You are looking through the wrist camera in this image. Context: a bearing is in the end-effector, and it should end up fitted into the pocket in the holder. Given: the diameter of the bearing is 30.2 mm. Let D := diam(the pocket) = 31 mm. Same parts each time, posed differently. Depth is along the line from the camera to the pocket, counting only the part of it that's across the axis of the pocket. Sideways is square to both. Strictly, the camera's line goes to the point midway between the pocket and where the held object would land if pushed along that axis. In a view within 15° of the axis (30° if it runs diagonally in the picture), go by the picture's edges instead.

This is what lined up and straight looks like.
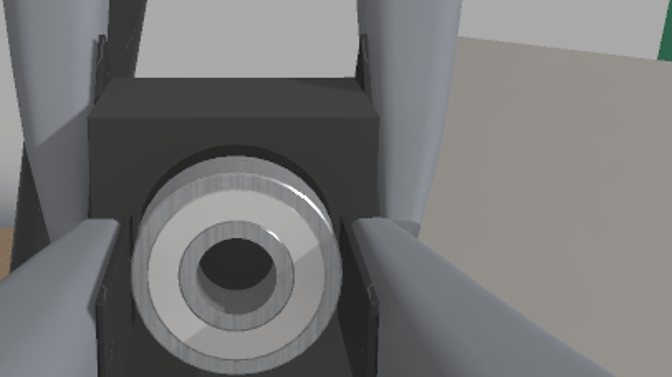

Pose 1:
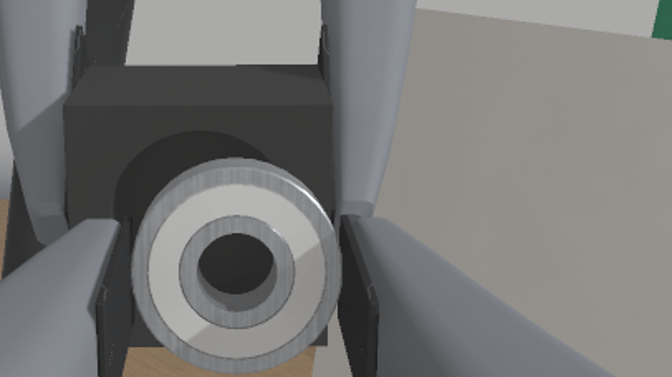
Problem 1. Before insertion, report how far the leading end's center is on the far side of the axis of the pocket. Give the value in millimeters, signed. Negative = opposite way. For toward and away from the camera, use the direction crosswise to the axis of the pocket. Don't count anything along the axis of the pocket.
-1
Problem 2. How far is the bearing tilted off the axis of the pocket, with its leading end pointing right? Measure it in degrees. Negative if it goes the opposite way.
-0.5
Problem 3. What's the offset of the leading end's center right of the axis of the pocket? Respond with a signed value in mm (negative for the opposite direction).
6
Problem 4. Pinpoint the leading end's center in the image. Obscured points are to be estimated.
(235, 257)
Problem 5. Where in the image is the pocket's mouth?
(201, 220)
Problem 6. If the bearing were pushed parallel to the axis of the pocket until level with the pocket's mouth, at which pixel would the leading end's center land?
(235, 216)

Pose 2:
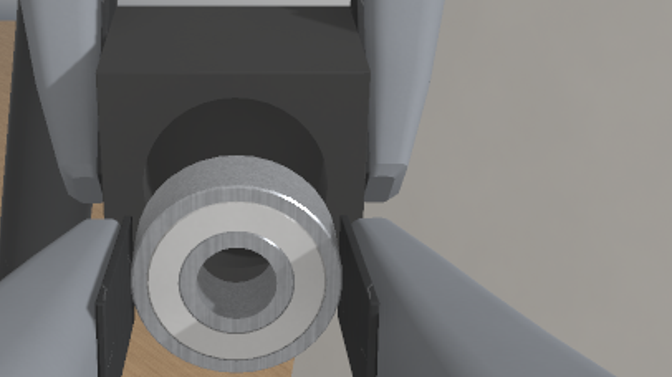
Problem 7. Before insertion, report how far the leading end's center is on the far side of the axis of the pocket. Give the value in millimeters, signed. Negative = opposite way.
0
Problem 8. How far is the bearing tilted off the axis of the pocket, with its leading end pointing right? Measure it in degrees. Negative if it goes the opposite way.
-0.1
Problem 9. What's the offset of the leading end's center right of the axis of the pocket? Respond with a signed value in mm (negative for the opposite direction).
0
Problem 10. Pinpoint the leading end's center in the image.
(236, 248)
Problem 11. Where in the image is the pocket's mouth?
(235, 185)
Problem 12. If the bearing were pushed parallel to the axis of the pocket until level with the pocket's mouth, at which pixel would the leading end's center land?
(235, 186)

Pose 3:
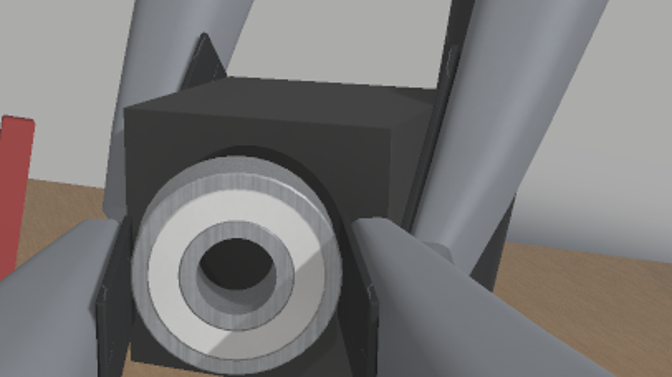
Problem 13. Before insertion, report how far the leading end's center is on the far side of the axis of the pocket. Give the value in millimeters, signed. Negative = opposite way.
0
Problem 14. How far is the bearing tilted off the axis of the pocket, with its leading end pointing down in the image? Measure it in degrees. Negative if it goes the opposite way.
-14.1
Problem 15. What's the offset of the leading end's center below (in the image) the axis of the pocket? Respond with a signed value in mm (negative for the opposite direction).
0
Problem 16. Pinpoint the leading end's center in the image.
(236, 254)
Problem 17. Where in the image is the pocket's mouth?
(252, 243)
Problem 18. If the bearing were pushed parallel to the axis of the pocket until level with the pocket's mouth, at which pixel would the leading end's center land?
(253, 243)

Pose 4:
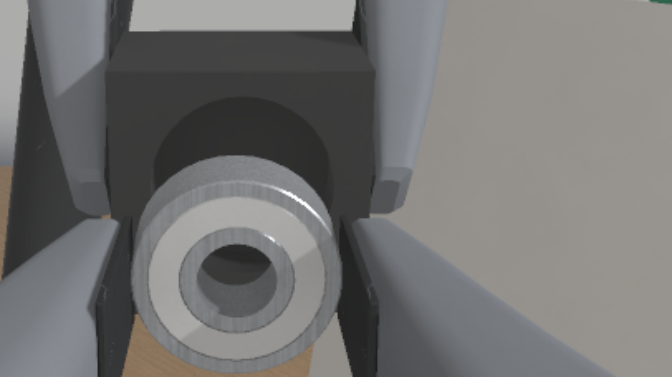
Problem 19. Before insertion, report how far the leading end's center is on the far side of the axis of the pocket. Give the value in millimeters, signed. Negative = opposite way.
3
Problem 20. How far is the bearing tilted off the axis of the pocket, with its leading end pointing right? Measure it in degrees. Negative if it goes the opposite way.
-0.3
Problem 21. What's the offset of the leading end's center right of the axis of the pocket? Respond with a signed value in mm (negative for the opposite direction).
-2
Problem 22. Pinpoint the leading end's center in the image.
(235, 250)
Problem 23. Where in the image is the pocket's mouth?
(242, 187)
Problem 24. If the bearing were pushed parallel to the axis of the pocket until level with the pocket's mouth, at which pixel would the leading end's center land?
(234, 202)

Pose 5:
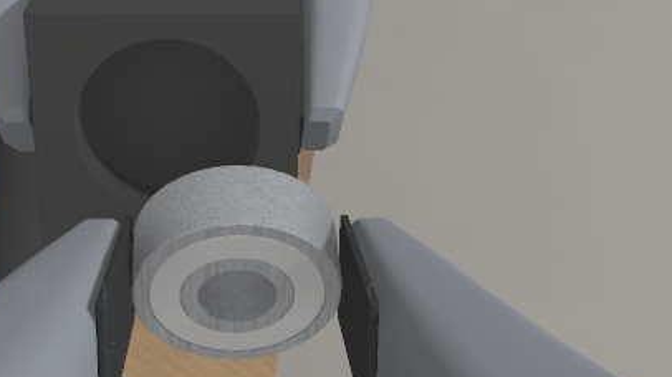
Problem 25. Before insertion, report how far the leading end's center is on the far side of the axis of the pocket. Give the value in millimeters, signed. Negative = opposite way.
6
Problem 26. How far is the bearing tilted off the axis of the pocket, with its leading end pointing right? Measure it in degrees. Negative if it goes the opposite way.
-2.7
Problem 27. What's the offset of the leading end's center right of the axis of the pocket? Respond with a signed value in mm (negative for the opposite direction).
12
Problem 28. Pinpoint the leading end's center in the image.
(235, 239)
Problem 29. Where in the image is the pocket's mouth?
(167, 129)
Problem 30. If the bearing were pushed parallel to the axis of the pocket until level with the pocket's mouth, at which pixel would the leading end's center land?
(234, 169)

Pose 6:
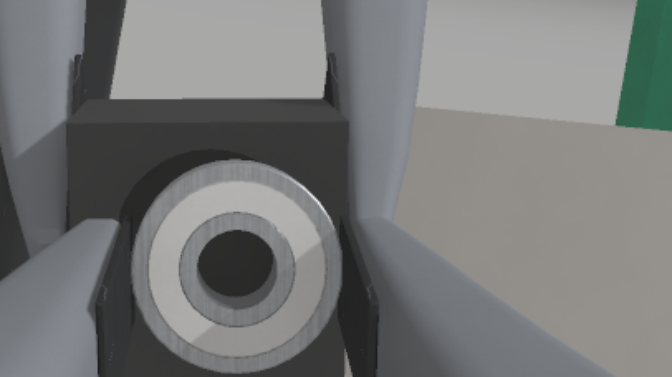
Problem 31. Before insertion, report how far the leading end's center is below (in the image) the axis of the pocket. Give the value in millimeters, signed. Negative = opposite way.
0
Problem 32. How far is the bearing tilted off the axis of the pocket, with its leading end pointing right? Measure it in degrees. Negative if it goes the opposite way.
0.4
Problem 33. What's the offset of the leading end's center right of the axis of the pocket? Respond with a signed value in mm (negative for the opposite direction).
3
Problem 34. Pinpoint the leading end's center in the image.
(235, 259)
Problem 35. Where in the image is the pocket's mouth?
(211, 245)
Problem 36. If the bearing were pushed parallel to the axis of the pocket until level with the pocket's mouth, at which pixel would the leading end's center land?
(232, 244)

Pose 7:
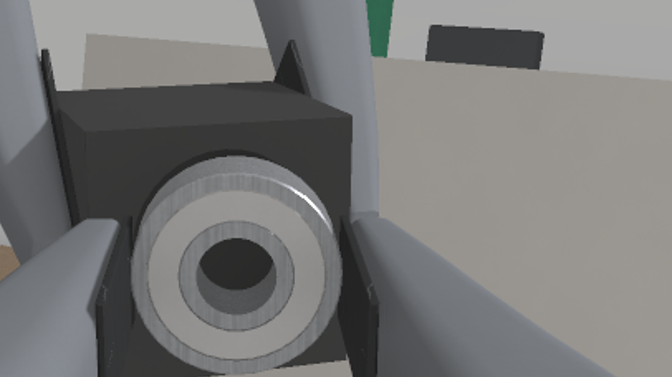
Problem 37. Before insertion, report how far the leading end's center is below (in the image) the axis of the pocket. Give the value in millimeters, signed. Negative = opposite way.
-2
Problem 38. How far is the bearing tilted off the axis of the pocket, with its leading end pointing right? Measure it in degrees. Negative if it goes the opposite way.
17.2
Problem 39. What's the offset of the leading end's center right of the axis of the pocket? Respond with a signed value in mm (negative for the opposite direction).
-3
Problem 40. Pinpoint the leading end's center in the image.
(236, 254)
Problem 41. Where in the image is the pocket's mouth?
(225, 243)
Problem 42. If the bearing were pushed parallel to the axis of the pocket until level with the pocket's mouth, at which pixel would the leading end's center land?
(210, 231)
